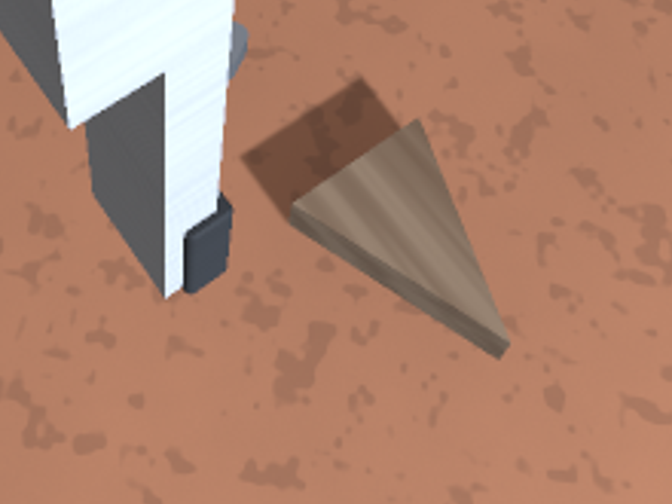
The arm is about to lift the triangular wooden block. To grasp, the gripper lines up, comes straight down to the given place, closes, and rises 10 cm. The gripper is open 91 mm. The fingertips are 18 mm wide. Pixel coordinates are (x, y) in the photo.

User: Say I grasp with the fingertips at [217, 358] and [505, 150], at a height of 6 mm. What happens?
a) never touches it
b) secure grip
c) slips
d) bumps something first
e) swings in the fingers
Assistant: b
